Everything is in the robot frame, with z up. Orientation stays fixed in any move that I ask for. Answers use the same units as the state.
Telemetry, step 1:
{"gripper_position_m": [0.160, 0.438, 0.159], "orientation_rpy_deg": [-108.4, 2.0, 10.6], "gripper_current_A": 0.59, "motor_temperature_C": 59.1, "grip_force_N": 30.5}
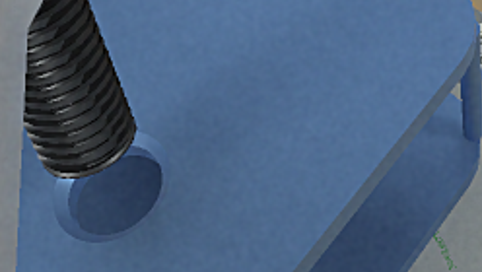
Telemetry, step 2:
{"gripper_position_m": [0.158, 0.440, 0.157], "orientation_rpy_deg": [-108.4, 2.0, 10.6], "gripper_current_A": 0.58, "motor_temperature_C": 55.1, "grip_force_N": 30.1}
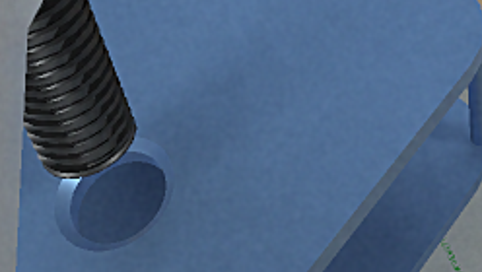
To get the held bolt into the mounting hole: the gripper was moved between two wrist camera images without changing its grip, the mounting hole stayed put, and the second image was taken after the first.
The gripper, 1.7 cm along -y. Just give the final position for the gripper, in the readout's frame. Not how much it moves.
[0.158, 0.423, 0.157]
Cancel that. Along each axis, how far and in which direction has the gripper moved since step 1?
[-0.002, 0.002, -0.002]
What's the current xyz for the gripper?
[0.158, 0.440, 0.157]
